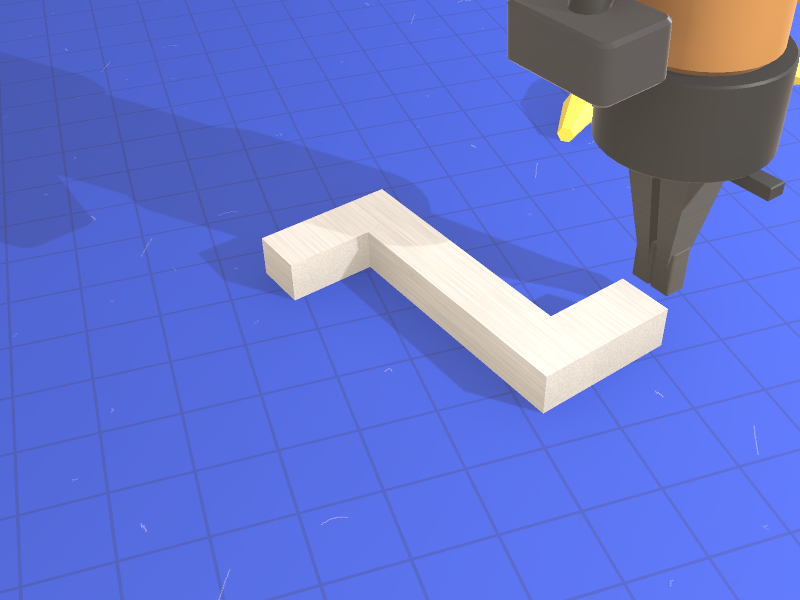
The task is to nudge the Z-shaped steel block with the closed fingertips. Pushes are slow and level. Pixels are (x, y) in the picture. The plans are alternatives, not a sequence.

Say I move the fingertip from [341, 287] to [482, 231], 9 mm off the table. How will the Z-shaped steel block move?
It slides, and turns clockwise by about 35° (seen from above).

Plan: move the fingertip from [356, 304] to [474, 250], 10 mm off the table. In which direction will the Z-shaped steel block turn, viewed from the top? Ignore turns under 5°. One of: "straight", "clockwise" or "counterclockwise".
clockwise

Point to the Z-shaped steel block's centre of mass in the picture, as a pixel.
[454, 289]

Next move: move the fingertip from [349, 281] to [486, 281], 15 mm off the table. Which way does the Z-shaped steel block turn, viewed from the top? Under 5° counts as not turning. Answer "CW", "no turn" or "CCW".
no turn

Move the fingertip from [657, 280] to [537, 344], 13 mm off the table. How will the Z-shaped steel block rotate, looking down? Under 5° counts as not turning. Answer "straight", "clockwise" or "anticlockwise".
clockwise

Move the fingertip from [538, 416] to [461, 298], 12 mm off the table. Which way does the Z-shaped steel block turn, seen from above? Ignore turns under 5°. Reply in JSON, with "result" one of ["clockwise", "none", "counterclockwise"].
{"result": "counterclockwise"}
